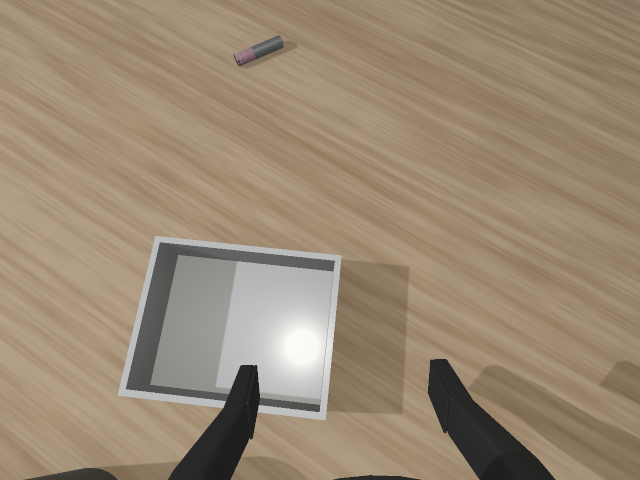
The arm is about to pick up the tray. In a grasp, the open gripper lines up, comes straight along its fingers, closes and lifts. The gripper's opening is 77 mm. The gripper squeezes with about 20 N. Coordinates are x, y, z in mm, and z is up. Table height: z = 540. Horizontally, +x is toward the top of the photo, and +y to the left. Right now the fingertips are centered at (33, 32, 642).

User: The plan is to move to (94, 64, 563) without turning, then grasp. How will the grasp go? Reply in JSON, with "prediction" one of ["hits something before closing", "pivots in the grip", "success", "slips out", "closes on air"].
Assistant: {"prediction": "success"}
